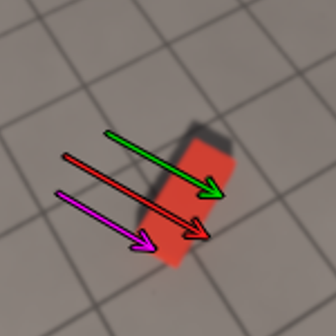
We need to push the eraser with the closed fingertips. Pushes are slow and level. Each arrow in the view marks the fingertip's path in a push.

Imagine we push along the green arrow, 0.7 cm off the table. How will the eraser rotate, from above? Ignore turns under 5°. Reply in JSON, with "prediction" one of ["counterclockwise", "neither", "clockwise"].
{"prediction": "clockwise"}

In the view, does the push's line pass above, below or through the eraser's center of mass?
Above it

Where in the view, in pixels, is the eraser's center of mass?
(186, 202)

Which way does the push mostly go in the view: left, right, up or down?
right

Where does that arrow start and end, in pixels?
From (107, 133) to (220, 195)
